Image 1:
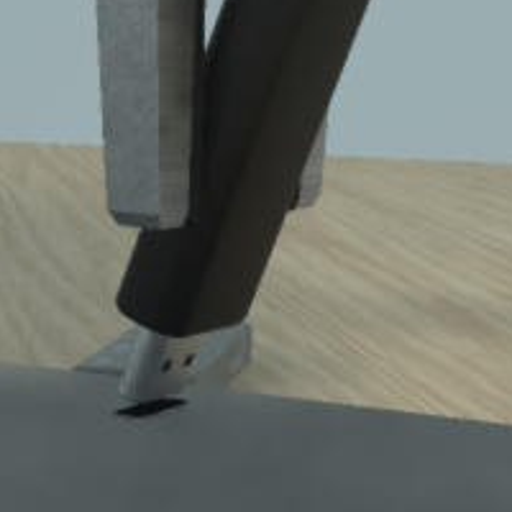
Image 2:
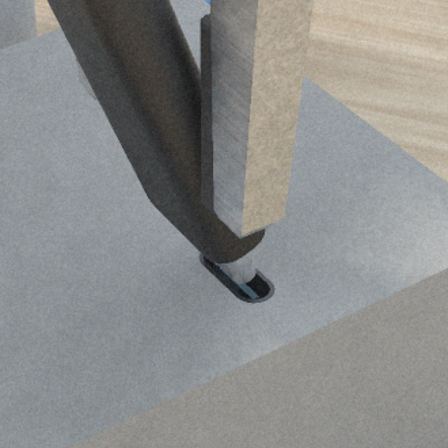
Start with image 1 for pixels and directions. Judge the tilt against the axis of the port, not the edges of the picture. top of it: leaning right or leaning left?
right

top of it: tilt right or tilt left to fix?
left

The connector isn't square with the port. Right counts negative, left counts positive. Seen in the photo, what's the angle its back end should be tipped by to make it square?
18°

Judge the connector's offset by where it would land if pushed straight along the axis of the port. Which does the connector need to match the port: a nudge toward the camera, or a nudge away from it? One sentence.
It needs a nudge away from the camera.

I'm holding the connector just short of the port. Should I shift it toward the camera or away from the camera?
I should shift it away from the camera.

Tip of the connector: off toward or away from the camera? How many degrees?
Away, 10°
